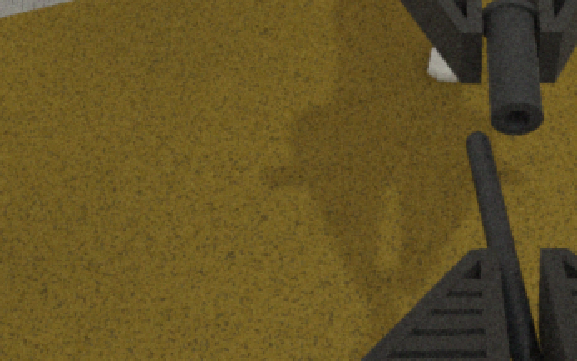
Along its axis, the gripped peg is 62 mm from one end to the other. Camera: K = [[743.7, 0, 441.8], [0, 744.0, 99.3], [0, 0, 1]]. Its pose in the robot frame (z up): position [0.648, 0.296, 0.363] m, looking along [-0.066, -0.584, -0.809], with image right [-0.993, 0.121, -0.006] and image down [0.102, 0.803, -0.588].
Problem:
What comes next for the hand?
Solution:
Tilt the gripped peg's tail end 8.7° left, pivoting on its tip. Move the gripped peg 8.5 mm right and 3.9 mm to the near side. Then slide it straight in.
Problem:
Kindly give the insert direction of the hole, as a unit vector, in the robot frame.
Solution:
[-0.12, -0.99, -0.06]
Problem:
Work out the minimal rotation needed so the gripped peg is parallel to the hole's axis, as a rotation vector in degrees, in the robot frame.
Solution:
[-2, 1, -9]
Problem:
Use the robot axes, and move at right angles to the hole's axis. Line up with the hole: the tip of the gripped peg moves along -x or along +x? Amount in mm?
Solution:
-x, 8.1 mm
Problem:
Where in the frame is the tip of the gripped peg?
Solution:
(475, 134)
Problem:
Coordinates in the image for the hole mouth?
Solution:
(516, 119)
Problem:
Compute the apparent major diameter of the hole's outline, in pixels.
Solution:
28 px
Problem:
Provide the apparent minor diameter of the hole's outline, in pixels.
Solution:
17 px
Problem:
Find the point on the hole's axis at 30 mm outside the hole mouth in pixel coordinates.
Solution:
(527, 255)
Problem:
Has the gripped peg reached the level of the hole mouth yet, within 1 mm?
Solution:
Yes
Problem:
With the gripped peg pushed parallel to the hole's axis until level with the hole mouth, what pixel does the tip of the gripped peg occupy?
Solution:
(475, 133)
